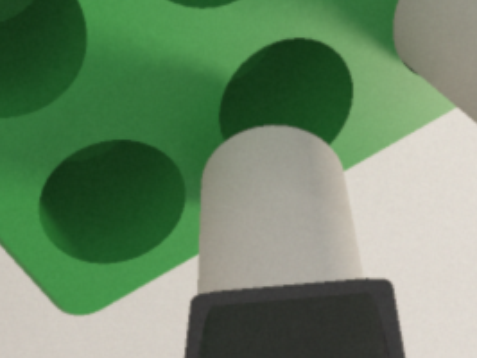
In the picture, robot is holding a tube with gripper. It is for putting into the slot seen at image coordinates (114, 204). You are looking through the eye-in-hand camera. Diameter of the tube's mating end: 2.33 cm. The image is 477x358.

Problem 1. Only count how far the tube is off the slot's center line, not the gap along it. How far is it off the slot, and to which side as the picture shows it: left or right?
24.3 mm to the right

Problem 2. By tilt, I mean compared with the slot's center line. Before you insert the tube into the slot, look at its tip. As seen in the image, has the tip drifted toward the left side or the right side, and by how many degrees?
The right side, 18.5 degrees

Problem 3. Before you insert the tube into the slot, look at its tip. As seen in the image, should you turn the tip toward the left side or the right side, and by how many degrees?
The left side, 18.5 degrees

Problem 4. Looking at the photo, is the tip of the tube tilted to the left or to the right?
To the right.
